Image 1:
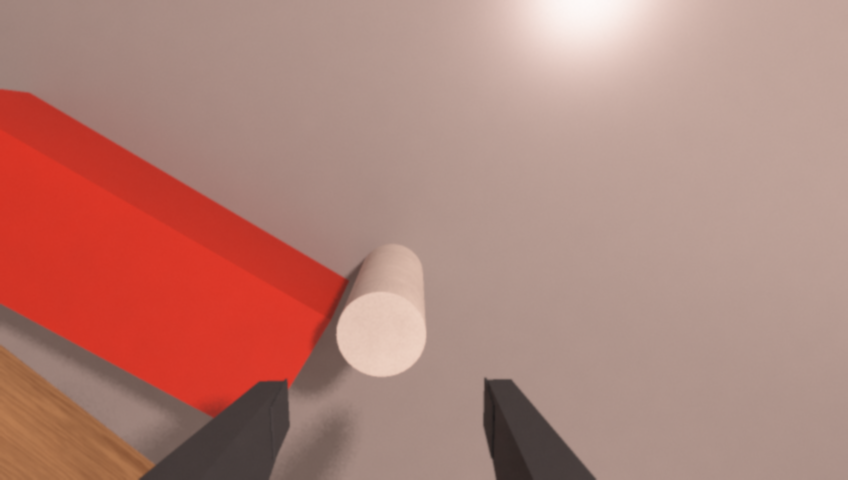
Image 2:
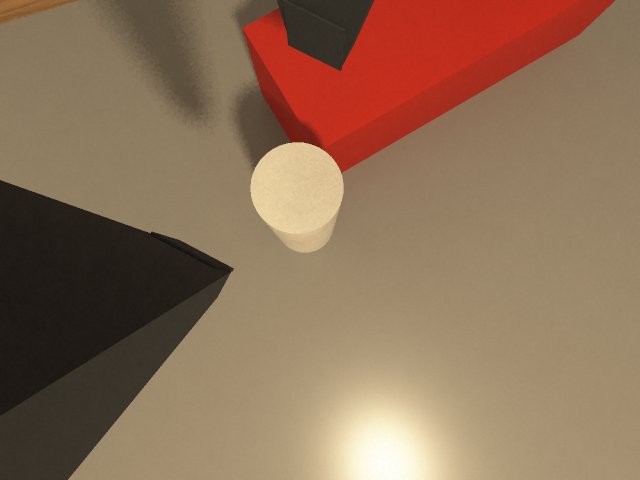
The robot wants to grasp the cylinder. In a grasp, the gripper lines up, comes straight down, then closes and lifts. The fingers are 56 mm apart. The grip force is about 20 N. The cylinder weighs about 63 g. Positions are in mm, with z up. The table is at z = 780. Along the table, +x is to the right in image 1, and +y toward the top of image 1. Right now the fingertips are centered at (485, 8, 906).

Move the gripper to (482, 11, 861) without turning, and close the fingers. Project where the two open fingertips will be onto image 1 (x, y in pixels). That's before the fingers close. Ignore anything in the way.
(309, 336) and (459, 335)

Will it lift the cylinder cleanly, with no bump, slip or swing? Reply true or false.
true

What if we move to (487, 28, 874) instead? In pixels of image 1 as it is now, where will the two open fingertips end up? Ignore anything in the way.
(315, 301) and (479, 300)

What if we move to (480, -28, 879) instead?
(298, 460) and (458, 459)

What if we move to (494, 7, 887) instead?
(330, 377) and (502, 376)

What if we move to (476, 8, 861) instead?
(293, 343) and (444, 342)

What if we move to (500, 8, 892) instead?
(347, 380) and (524, 378)

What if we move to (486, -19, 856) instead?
(325, 404) and (468, 403)

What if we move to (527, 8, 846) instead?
(430, 328) and (569, 327)
